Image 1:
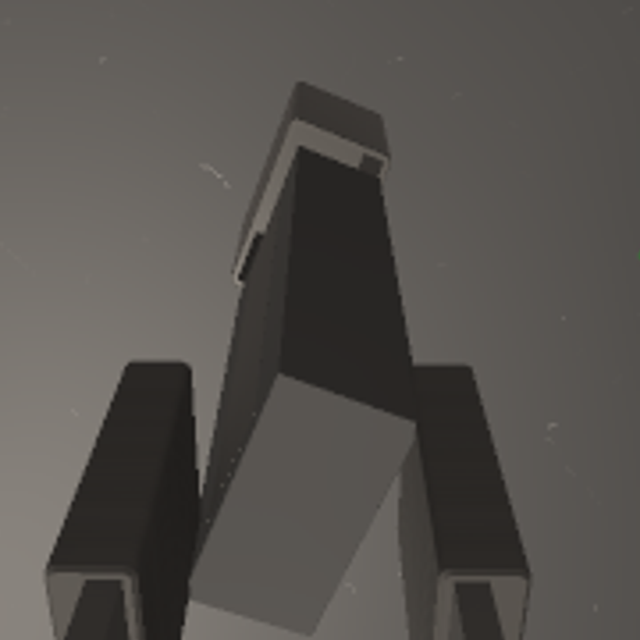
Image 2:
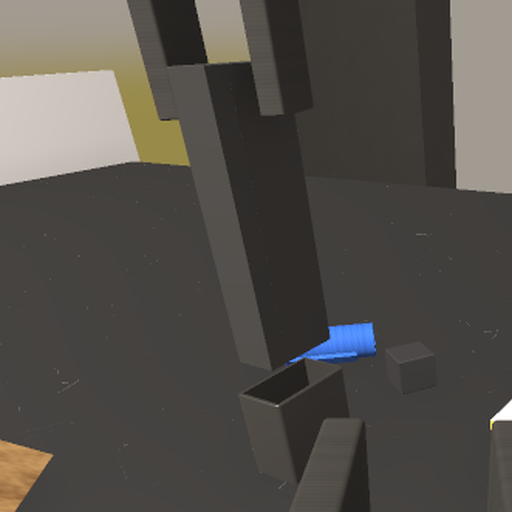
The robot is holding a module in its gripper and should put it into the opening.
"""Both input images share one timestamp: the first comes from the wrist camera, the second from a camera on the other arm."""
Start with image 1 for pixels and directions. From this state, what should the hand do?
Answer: It's lined up and straight, so guide it straight in.

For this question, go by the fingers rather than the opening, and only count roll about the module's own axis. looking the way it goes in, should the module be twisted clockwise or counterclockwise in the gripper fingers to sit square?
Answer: counterclockwise

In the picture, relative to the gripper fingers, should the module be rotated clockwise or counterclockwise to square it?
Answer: It should be rotated counterclockwise.
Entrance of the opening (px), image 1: (308, 222)
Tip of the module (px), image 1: (307, 238)
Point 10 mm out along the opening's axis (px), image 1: (307, 238)
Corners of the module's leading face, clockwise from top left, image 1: (298, 144), (379, 178), (315, 324), (239, 295)
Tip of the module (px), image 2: (286, 350)
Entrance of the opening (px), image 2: (292, 379)
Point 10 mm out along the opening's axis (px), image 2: (287, 357)
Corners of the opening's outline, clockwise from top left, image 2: (242, 393), (304, 358), (338, 367), (278, 404)
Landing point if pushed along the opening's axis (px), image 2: (292, 378)
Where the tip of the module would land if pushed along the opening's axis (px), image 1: (308, 218)

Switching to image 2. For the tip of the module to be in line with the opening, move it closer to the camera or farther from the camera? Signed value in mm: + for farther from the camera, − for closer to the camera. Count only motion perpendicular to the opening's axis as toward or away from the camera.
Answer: -1
